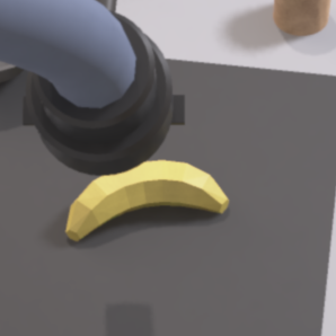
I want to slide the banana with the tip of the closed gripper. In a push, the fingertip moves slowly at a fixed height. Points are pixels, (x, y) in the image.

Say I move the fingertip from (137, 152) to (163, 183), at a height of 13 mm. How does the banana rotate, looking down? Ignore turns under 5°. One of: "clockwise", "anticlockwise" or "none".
clockwise
